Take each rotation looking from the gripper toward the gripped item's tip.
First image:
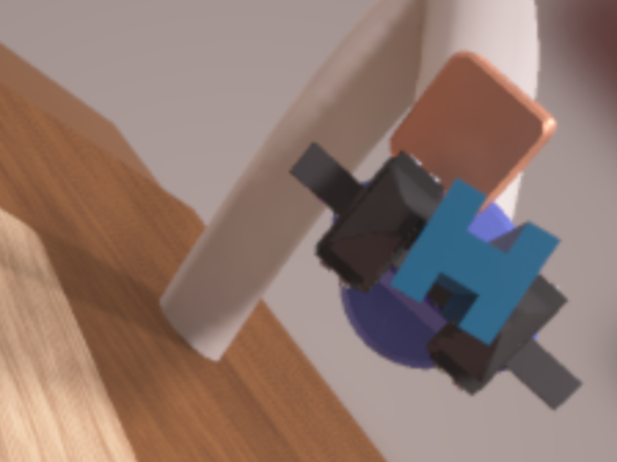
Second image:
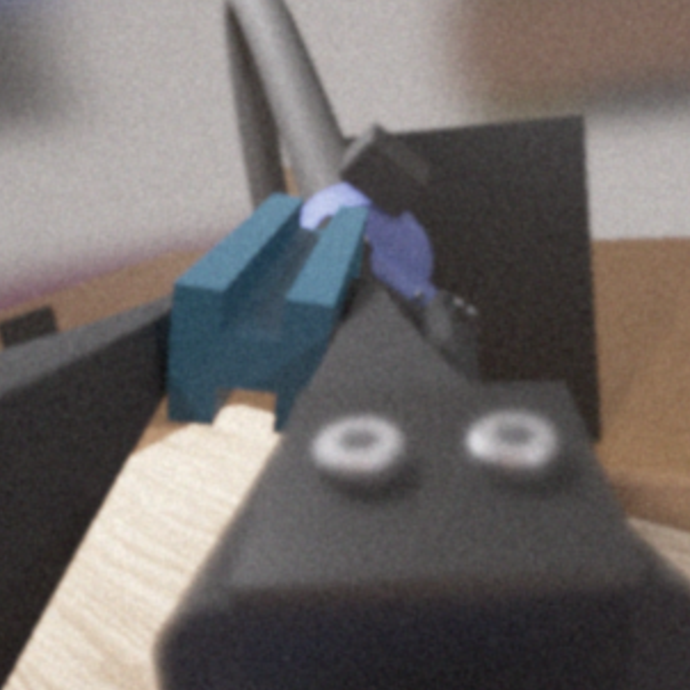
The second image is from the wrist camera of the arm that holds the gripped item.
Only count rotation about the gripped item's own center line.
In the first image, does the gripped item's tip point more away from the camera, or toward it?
toward

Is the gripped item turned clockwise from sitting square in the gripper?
yes

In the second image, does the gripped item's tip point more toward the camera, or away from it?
away
